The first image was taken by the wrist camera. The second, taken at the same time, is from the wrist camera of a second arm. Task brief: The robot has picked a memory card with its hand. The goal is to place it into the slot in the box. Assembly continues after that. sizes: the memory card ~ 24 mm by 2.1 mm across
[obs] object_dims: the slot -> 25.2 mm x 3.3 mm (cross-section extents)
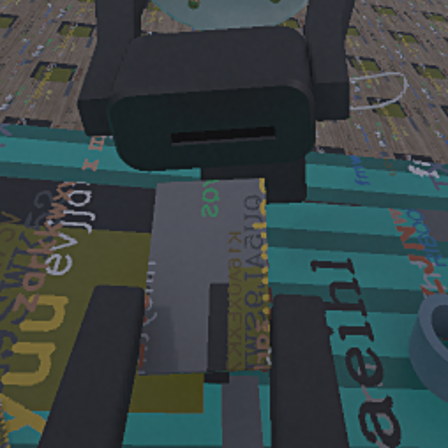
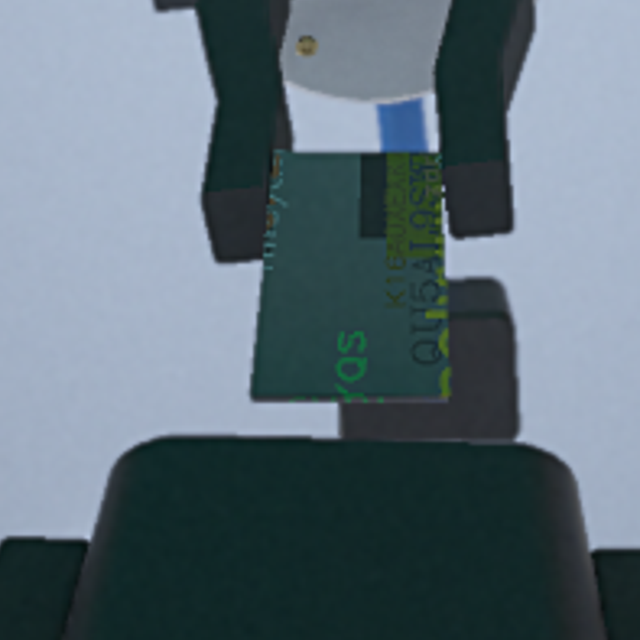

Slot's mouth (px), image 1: [222, 136]
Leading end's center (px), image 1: [211, 181]
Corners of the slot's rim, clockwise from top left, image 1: [170, 134], [273, 127], [274, 137], [172, 144]
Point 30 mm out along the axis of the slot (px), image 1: [213, 262]
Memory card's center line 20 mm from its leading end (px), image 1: [207, 290]
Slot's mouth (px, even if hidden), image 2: [364, 504]
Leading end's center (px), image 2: [349, 399]
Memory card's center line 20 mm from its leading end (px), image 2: [355, 235]
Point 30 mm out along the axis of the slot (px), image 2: [369, 284]
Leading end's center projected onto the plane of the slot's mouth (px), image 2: [345, 494]
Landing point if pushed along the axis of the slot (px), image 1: [214, 141]
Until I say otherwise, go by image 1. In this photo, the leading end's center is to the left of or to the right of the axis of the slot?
Left
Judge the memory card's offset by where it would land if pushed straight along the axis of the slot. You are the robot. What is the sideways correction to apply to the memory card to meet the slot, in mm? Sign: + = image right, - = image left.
+2 mm
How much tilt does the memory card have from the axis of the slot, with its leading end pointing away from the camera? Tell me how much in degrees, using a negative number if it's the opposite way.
-21
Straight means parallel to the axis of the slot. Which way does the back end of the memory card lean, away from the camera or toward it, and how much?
Away from the camera, 21 degrees.
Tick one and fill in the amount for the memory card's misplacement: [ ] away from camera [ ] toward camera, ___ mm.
Away from camera, 2 mm
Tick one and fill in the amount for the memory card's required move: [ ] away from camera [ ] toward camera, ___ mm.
Toward camera, 2 mm
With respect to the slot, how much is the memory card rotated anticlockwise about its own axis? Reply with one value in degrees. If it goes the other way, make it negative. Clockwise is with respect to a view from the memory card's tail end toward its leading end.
-2
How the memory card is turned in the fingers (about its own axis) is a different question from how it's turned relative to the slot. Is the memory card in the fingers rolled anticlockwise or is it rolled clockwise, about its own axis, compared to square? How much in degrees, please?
7 degrees anticlockwise
